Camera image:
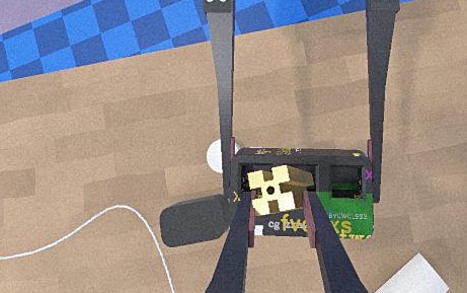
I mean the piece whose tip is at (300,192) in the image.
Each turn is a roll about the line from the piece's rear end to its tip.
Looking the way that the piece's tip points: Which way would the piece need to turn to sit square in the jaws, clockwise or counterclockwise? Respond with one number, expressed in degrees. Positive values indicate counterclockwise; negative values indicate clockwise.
-11.1
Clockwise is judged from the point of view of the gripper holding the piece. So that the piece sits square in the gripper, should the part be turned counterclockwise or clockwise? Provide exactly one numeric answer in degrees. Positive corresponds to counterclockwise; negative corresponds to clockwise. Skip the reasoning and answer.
-11.1
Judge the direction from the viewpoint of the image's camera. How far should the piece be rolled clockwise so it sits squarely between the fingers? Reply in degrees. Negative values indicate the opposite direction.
11.1
